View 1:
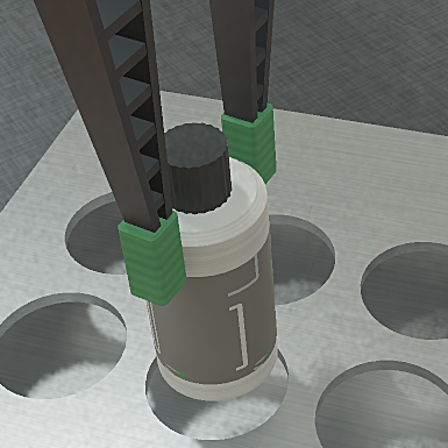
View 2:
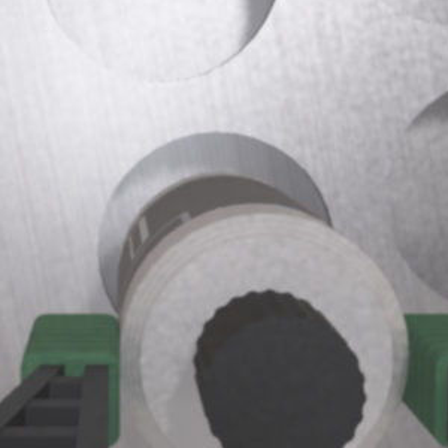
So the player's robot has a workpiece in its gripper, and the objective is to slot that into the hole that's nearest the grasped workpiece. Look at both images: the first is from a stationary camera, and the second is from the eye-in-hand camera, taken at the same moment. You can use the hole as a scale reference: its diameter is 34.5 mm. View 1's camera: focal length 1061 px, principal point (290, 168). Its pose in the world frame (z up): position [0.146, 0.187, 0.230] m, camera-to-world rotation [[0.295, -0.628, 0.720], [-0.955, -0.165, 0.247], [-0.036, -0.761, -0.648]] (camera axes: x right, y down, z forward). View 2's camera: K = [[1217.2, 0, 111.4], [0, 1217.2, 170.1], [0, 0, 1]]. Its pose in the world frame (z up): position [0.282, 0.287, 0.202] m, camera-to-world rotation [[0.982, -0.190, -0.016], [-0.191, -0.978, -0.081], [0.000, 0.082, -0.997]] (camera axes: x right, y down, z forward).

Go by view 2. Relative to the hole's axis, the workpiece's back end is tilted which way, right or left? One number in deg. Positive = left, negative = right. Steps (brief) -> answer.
Leading end at (218, 271)
50 mm back along its center line: (263, 356)
If it were straight, that would be at (264, 357)
The difference has a component of 0.1 px left
At about 10.35 px/mm, that's 0.1 / 10.35 = 0.0 mm
Its back end leans asin(0.0 / 50) = 0° that way
=> 0
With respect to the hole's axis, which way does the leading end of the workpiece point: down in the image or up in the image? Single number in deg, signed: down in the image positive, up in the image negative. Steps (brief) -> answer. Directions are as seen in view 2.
Leading end at (218, 271)
50 mm back along its center line: (263, 356)
If it were straight, that would be at (264, 357)
The difference has a component of 0.5 px up in the image
At about 10.19 px/mm, that's 0.5 / 10.19 = 0.0 mm
Its back end leans asin(0.0 / 50) = 0° that way
=> 0
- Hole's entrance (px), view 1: (217, 379)
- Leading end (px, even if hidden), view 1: (218, 357)
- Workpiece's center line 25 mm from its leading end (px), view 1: (209, 283)
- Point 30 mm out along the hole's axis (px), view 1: (206, 294)
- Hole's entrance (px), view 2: (216, 250)
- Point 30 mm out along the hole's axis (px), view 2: (237, 286)
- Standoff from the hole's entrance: 9.6 mm
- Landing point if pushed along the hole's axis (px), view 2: (213, 261)
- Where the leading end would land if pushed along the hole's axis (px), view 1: (221, 383)
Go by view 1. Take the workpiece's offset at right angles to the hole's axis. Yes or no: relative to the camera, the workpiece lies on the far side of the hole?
No
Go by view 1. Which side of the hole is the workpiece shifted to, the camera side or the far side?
The camera side, 1.3 mm.
